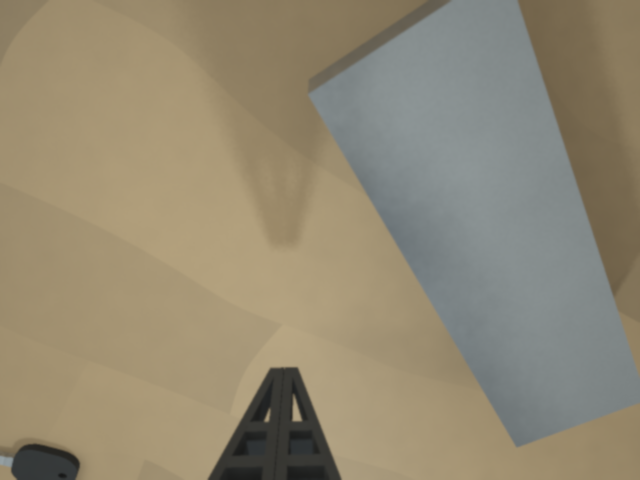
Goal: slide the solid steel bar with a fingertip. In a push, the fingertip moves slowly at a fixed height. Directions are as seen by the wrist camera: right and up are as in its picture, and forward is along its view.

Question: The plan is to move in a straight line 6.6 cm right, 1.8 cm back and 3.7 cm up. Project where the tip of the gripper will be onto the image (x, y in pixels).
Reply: (522, 261)

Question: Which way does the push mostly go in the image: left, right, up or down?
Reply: right

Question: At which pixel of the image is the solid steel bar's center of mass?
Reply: (490, 252)

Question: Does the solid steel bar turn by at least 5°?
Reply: No

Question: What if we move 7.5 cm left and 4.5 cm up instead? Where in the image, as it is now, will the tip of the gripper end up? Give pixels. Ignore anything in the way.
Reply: (45, 230)
